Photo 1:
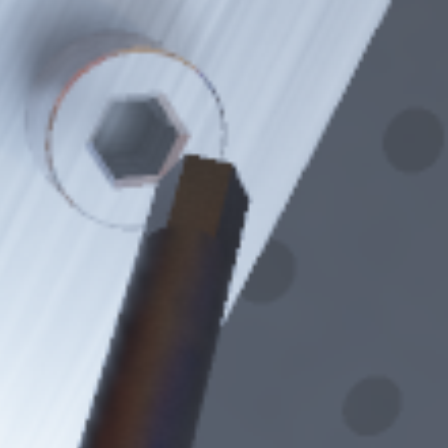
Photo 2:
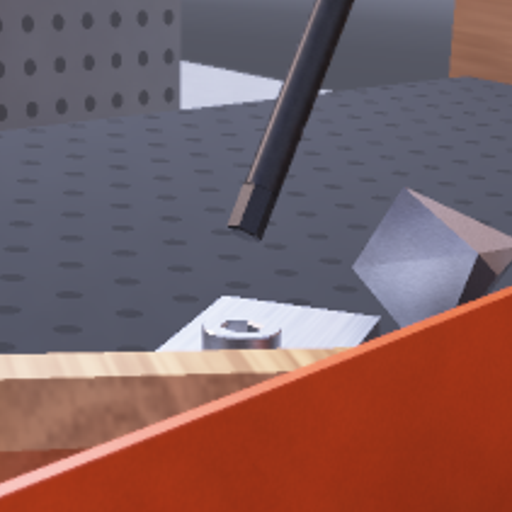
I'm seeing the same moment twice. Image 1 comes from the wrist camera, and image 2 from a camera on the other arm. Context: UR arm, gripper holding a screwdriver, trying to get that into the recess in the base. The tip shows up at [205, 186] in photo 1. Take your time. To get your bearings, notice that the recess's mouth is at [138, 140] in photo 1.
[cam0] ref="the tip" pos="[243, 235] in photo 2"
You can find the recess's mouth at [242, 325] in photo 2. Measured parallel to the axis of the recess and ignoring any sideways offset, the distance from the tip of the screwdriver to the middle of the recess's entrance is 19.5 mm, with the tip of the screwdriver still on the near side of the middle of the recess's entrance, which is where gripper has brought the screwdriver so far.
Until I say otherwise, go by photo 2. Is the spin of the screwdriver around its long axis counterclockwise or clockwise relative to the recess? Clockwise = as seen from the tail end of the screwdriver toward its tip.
Clockwise

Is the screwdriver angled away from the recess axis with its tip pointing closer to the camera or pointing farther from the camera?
Closer

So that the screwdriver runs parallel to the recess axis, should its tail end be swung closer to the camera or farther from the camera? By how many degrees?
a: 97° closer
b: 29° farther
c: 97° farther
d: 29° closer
d

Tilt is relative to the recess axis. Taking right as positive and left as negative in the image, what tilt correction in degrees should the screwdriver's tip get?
20°

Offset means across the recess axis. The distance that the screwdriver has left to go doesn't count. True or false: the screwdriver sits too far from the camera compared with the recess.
False

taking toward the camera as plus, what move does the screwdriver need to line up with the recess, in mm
-1 mm

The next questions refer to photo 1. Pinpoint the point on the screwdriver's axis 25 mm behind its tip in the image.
[148, 399]

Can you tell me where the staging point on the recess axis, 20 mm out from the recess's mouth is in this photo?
[204, 196]

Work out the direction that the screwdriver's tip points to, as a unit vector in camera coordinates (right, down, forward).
[0.27, -0.69, 0.67]

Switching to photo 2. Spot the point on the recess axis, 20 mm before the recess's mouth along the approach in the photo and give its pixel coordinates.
[243, 232]

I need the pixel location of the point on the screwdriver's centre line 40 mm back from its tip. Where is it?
[311, 59]

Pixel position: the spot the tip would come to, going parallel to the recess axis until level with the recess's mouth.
[241, 326]

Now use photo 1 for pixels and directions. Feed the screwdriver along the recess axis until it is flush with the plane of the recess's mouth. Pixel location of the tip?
[139, 133]
